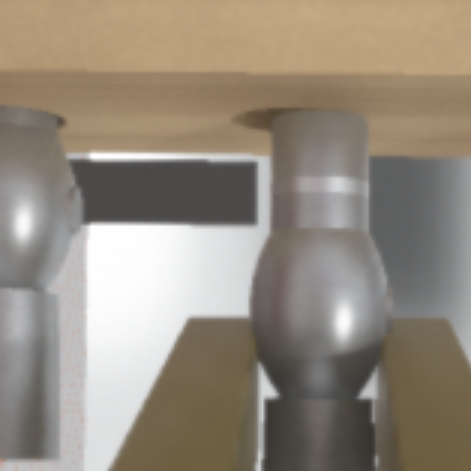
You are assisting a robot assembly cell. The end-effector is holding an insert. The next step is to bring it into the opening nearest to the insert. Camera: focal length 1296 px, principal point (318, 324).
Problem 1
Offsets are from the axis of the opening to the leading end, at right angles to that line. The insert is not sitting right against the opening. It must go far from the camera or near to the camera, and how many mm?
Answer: Far from the camera, by 3.3 mm.
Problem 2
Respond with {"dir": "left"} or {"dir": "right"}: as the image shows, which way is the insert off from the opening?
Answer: {"dir": "right"}
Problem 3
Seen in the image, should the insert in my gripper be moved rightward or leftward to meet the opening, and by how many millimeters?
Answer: Leftward, 3.3 mm
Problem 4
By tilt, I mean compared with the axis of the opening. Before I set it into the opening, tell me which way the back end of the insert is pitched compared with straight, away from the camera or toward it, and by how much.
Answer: Away from the camera by 3°
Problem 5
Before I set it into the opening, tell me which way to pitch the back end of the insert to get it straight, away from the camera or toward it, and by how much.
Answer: Toward the camera by 3°
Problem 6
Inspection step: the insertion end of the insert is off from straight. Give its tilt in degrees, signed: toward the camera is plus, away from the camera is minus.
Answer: 3°
